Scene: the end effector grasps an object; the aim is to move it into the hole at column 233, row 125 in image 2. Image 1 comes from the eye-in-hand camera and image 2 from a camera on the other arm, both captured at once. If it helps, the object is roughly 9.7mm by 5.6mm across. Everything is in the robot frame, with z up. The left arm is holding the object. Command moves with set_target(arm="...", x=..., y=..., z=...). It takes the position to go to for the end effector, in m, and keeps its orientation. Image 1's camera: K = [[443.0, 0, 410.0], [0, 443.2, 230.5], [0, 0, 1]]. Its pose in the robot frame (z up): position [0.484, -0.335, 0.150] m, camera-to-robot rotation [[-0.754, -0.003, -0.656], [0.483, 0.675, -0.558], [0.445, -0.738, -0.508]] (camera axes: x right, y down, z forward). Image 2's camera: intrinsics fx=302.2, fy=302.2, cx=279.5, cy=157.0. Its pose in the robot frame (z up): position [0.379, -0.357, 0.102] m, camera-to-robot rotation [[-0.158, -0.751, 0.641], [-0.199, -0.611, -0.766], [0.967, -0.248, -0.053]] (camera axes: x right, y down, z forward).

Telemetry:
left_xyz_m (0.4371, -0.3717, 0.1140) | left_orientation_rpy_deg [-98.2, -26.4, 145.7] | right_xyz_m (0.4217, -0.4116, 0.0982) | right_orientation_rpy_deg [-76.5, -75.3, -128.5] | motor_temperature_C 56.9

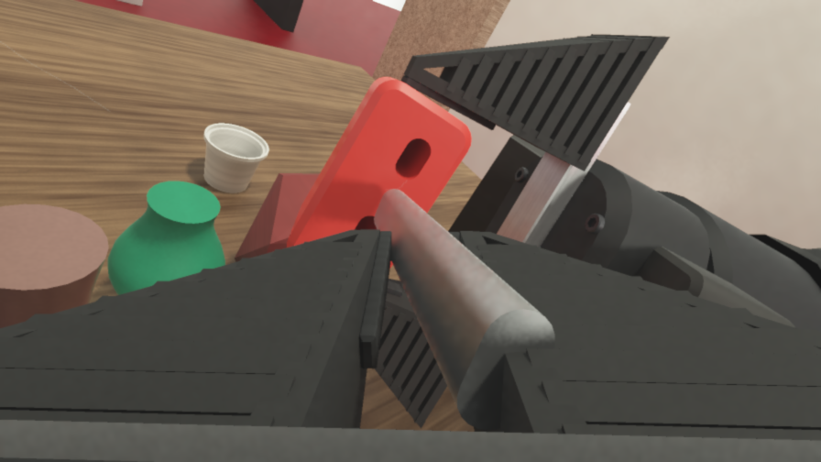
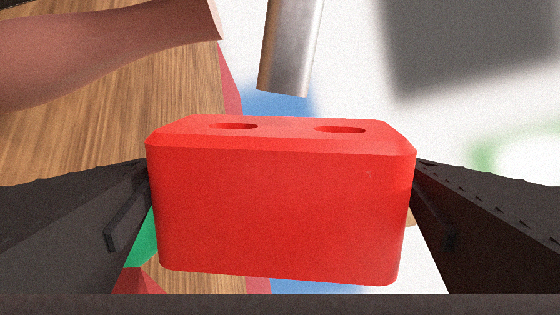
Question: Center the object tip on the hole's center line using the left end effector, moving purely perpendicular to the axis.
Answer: set_target(arm="left", x=0.4398, y=-0.3704, z=0.1049)
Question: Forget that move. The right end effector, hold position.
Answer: set_target(arm="right", x=0.4217, y=-0.4116, z=0.0982)
